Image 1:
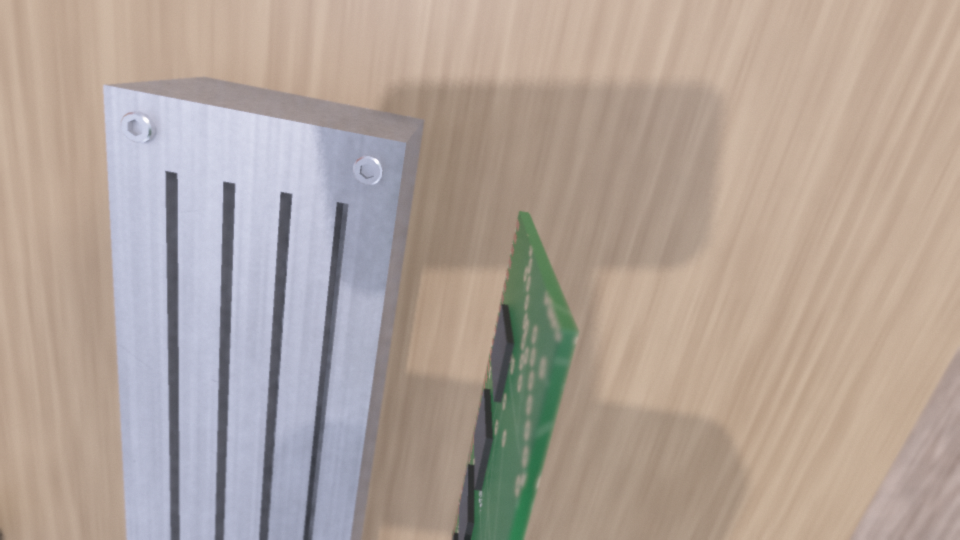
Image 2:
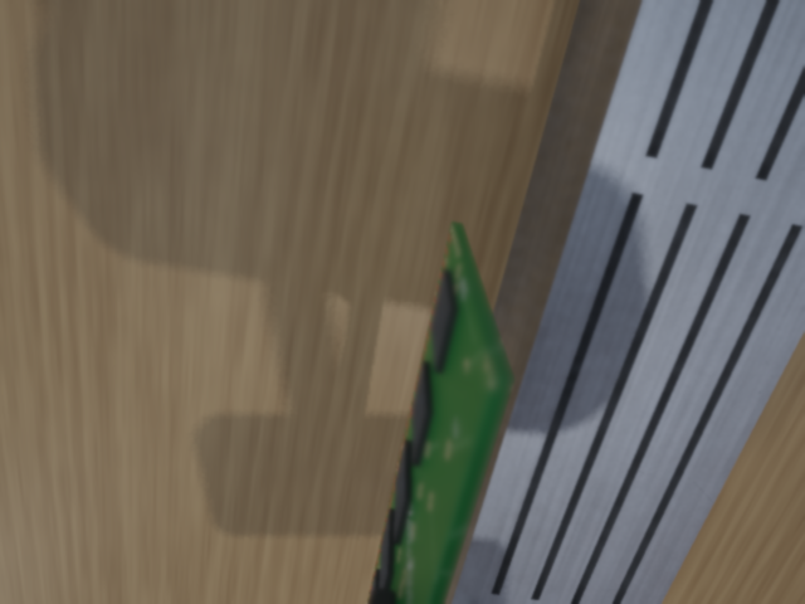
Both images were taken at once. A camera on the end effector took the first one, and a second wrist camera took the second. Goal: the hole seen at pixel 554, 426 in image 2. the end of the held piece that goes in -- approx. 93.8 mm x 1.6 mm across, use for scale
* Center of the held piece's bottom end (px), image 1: [471, 461]
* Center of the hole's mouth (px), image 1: [319, 428]
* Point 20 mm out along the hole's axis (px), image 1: [287, 503]
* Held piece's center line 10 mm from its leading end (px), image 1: [471, 502]
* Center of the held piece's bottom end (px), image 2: [400, 471]
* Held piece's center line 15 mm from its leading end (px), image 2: [399, 539]
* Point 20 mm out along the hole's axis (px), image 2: [586, 499]
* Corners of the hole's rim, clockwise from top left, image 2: [628, 203], [639, 206], [501, 589], [492, 587]
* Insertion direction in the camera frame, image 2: [0.00, -0.39, 0.92]
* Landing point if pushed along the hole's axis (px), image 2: [400, 432]
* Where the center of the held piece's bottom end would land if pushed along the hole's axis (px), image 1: [471, 421]
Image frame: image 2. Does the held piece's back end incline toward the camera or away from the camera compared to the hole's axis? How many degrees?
2 degrees away
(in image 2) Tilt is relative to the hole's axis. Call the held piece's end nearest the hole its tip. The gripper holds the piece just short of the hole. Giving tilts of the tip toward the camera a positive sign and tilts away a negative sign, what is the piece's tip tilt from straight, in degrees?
+2°
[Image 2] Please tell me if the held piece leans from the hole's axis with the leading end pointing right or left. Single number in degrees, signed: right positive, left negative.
1
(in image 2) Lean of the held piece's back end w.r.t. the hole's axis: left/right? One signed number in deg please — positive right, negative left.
-1
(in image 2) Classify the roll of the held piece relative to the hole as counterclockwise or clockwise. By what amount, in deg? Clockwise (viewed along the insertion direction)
1 degree counterclockwise
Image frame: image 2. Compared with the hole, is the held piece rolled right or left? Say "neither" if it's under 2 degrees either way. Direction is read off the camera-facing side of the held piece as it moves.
neither
